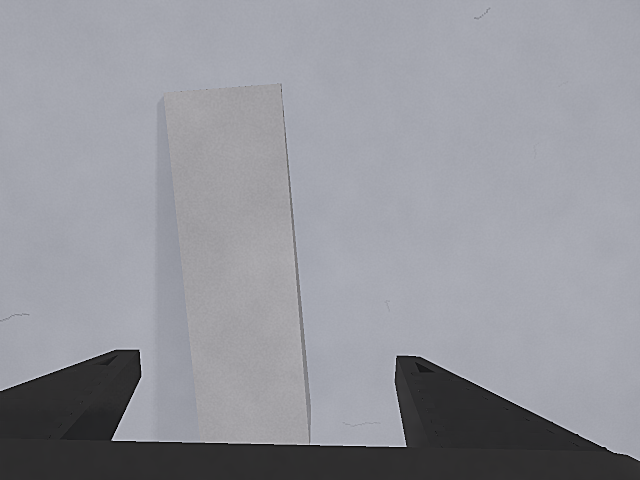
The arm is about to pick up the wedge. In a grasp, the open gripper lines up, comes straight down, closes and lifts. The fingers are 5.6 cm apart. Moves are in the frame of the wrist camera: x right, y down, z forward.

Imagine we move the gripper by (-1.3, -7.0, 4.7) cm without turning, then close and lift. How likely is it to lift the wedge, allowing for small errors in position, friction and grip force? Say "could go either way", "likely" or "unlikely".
unlikely

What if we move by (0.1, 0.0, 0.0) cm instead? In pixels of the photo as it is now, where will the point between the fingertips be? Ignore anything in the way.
(273, 365)

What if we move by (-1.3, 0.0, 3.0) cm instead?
(231, 340)

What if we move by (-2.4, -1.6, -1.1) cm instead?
(143, 297)

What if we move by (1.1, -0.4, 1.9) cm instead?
(319, 333)

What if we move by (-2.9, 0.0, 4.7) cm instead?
(188, 329)

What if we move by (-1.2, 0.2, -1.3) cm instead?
(201, 390)
